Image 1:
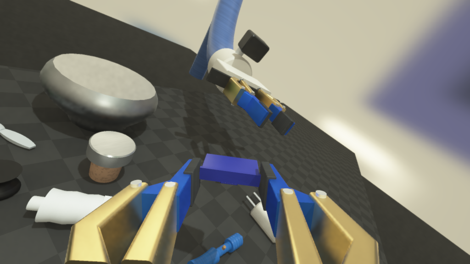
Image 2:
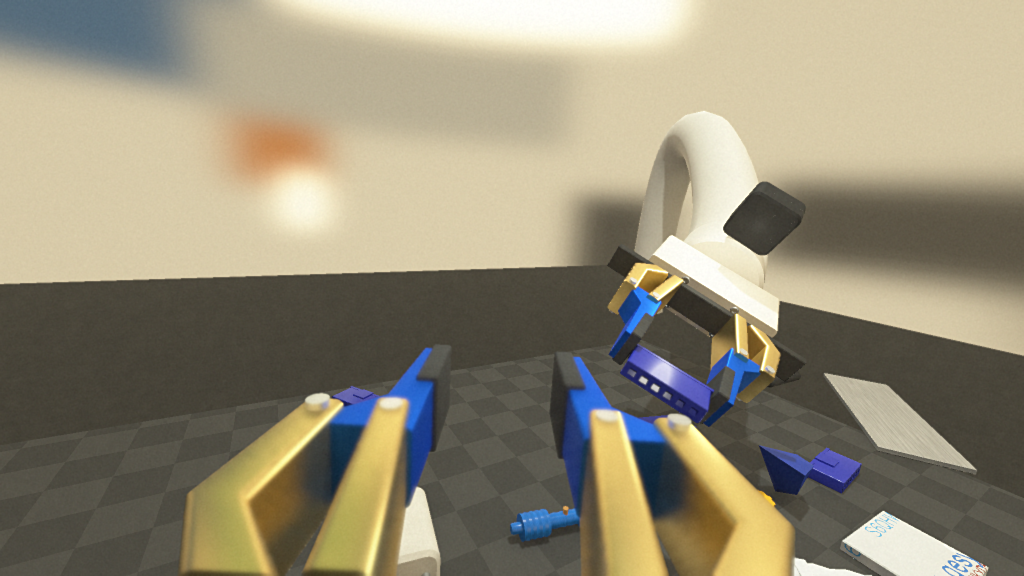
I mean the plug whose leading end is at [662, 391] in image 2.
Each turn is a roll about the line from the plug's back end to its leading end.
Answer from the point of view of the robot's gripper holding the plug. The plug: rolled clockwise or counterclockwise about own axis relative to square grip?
clockwise

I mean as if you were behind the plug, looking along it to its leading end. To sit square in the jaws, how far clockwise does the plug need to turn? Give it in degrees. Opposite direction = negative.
-4

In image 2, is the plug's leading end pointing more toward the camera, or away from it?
toward
